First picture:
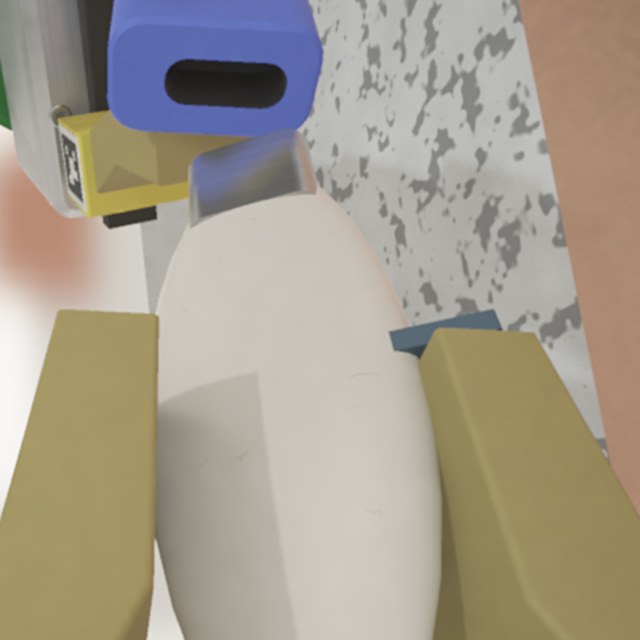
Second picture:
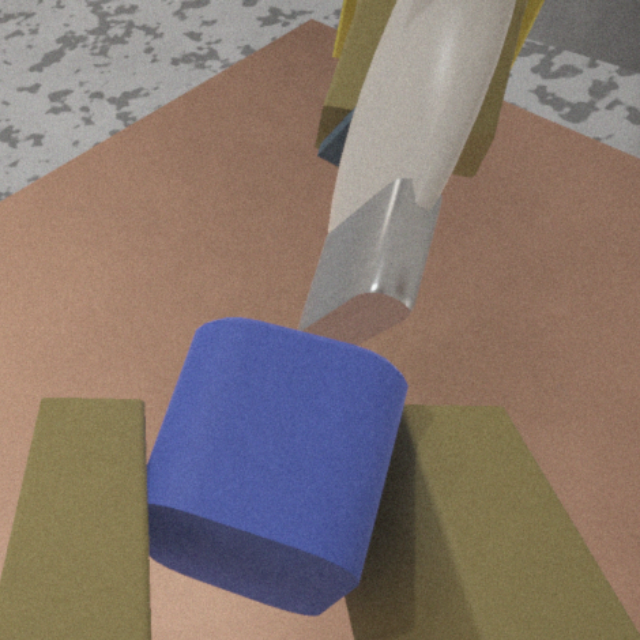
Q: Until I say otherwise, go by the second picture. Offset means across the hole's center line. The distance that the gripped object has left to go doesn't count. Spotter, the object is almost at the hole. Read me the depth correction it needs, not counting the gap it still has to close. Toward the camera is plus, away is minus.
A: +2.8 mm
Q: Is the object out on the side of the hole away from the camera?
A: Yes
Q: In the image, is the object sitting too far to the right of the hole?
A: Yes
